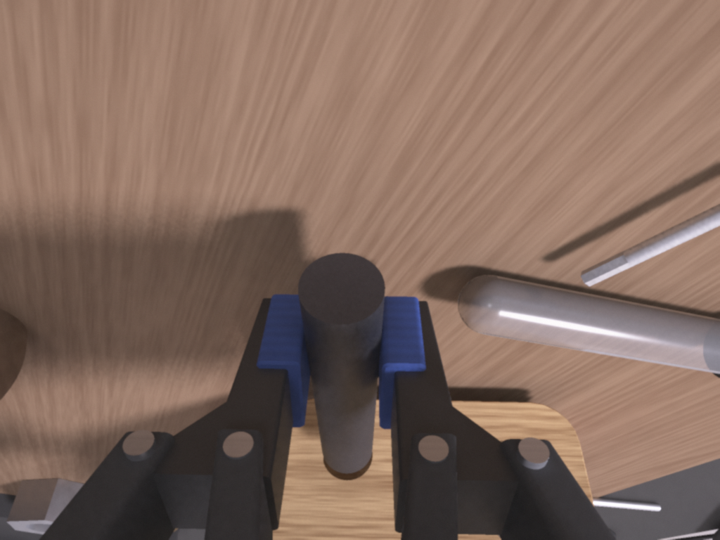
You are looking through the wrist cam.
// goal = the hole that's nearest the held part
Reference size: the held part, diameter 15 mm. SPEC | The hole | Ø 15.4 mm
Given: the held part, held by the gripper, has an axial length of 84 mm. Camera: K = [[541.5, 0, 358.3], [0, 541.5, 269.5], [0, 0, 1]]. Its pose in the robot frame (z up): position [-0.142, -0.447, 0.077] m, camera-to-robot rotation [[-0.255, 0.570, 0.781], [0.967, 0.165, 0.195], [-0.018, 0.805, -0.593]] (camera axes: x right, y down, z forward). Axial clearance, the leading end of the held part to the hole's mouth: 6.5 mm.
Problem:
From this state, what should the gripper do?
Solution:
It's lined up and straight, so slide it straight in.
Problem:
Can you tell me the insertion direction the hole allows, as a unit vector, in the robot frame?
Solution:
[0.97, 0.25, 0.00]
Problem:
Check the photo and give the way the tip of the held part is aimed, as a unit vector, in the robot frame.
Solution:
[0.97, 0.25, 0.00]
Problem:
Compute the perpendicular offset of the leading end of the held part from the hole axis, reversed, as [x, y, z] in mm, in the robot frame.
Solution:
[0.0, 0.0, 0.0]
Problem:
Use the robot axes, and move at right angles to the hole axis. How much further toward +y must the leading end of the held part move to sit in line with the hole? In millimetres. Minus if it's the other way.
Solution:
0.0
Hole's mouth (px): [347, 454]
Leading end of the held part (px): [347, 447]
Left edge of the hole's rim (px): [322, 455]
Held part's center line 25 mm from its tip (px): [346, 415]
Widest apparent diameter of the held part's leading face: 51 px
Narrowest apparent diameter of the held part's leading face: 50 px
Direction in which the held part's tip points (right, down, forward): [-0.01, 0.59, 0.80]
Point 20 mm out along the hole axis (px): [346, 431]
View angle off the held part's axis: 18°
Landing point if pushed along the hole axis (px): [347, 454]
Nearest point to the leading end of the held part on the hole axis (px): [347, 447]
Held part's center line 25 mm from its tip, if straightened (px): [346, 415]
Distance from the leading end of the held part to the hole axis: 0.0 mm
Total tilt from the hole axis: 0°
